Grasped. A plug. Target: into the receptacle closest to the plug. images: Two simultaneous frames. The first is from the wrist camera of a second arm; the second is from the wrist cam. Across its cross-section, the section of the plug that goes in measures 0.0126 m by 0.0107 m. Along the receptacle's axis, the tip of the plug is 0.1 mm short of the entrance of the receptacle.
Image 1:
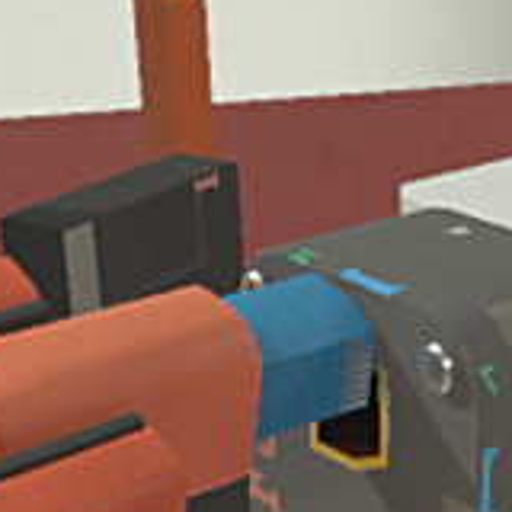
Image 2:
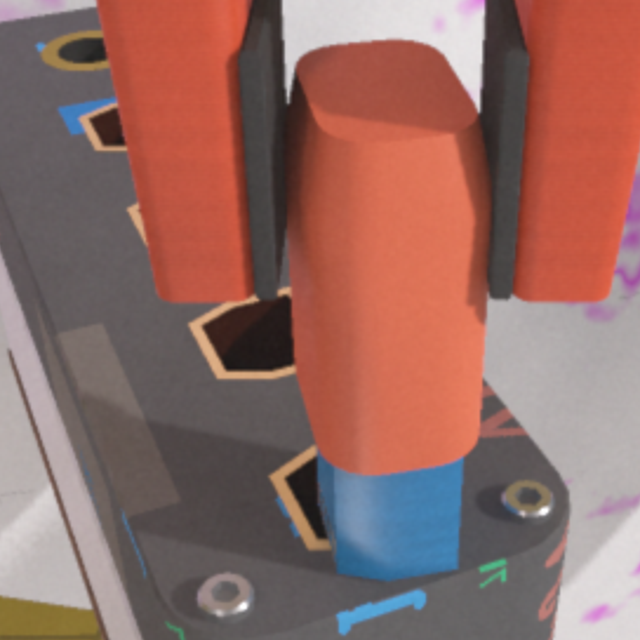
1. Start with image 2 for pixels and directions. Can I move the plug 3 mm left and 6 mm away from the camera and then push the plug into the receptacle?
Not yet. Twist the plug 11 degrees counterclockwise, as seen from its back end. Then make that move, and slide it straight in.
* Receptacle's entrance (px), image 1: (347, 400)
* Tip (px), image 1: (342, 346)
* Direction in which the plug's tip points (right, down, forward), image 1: [0.75, -0.34, 0.56]
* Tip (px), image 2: (384, 531)
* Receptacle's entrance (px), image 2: (354, 492)
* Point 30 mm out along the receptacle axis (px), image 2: (348, 226)
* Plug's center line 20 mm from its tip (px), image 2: (384, 363)
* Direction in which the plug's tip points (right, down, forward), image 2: [0.00, 0.76, 0.65]
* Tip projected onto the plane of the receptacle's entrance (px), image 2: (384, 532)
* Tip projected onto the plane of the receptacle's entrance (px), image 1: (343, 345)
